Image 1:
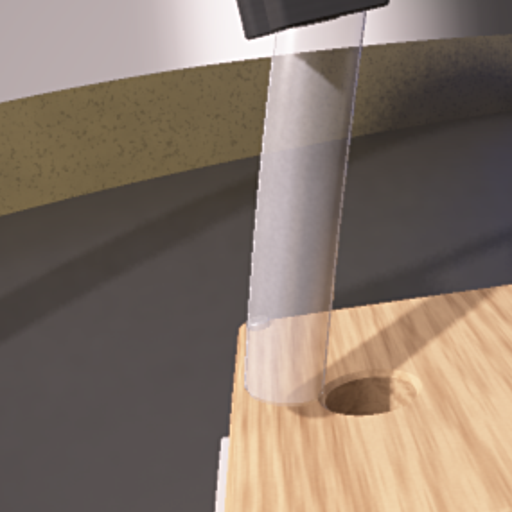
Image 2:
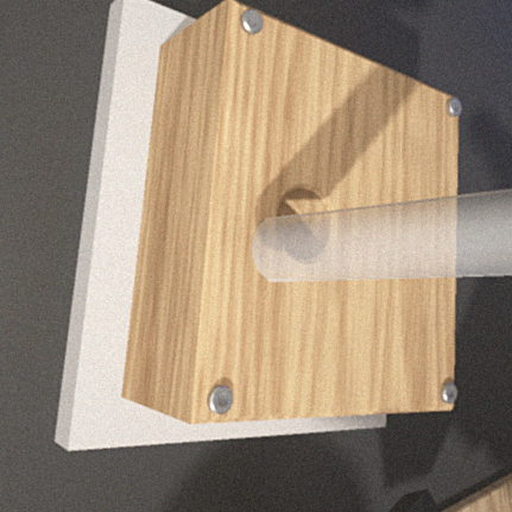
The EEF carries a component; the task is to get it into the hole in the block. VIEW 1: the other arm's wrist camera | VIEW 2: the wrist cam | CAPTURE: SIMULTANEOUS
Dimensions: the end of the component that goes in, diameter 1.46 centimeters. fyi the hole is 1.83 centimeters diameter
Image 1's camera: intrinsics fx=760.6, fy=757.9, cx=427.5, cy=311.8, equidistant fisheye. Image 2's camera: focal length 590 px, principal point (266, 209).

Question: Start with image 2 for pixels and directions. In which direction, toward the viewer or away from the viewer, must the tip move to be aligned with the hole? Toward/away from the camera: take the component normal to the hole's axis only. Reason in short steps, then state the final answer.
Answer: Image 2: tip at (270, 249), hole at (307, 223)
Image 1: tip at (283, 392), hole at (369, 391)
Let g be the gap along the axis, d the offset away from image 2's camera, and s the offset downward in image 2
s ≈ 5.4 mm
In image 2 it looks -9.1 mm out along the axis: 0.65 g + 0.76 d - 0.02 s = -9.1
In image 1 it looks -15.6 mm across the axis (right is positive): 0.96 d + 0.28 s = -15.6
Solving: g = 7.0 mm, d = -17.8 mm
Answer: Away

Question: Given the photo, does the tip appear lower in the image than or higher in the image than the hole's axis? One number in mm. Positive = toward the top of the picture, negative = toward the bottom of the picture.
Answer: -5.4

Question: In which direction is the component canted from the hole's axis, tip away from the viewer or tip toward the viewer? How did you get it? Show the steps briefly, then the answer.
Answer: Tip at (270, 249)
50 mm back along its center line: (490, 233)
If it were straight, that would be at (457, 236)
The difference has a component of 40.3 px away from the viewer
At about 3.52 px/mm, that's 40.3 / 3.52 = 11.4 mm
Its rear end leans asin(11.4 / 50) = 13° that way, so its tip points toward the viewer
Answer: Toward
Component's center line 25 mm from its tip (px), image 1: (294, 257)
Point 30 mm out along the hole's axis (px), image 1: (351, 244)
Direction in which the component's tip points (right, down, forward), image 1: [-0.13, 0.96, 0.26]
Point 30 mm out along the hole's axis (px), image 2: (398, 212)
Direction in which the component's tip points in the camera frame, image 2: [-0.76, 0.10, 0.64]
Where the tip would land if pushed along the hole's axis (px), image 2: (253, 251)
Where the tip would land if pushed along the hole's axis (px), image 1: (289, 424)
